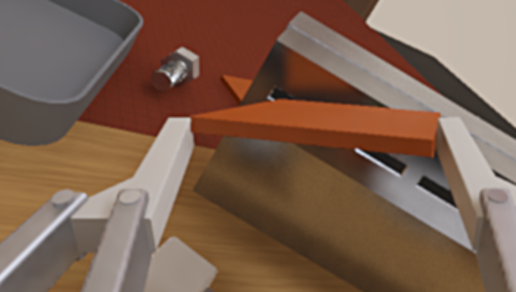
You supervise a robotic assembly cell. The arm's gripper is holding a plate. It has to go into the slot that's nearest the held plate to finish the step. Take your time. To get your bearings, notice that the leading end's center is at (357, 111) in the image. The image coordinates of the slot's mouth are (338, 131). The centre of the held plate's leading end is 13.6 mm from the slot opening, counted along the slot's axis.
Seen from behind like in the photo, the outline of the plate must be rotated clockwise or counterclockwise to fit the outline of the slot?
clockwise
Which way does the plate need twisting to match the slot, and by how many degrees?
Clockwise, 29.5°
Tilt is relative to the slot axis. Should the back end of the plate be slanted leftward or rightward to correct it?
It should be slanted rightward.
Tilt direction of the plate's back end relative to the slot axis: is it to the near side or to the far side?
Near side
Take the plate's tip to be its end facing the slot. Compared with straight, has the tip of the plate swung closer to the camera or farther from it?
farther
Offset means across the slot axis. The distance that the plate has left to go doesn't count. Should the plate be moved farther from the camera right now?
Yes
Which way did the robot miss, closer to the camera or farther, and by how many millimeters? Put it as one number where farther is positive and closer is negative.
-16.4 mm
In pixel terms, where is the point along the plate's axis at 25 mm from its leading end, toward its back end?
(345, 116)
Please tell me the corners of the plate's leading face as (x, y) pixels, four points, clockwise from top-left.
(280, 99), (441, 112), (440, 123), (279, 109)
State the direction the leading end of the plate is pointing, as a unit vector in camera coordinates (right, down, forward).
[0.25, 0.05, 0.97]
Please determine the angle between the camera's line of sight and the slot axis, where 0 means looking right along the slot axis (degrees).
22.4
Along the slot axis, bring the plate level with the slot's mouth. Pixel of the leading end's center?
(358, 100)
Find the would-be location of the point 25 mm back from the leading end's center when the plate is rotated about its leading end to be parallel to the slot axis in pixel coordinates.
(354, 133)
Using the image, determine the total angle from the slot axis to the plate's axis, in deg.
16.7
